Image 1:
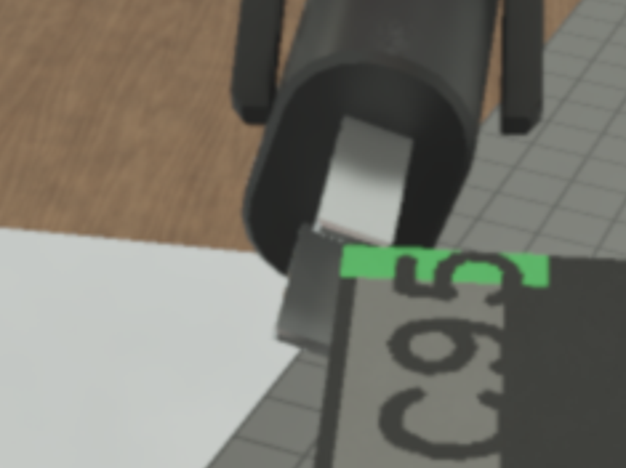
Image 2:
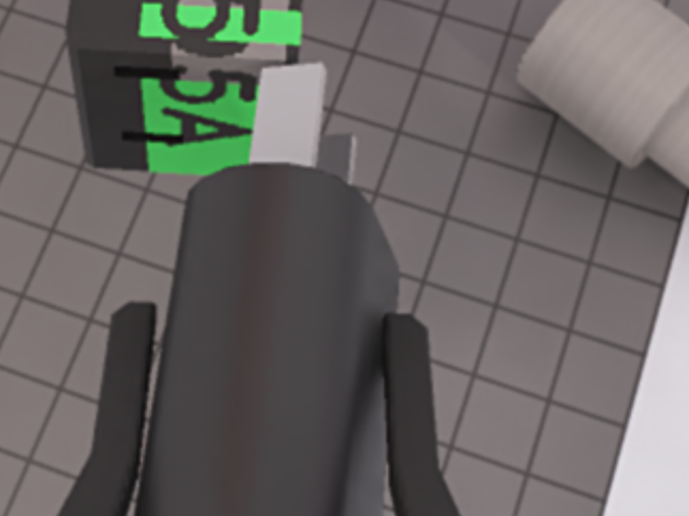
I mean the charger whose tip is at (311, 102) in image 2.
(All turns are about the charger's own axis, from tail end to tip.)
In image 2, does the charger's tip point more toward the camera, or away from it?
Away
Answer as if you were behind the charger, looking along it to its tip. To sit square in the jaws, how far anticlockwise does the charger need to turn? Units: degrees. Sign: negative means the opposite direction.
-18
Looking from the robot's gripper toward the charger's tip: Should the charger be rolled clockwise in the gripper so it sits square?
Yes
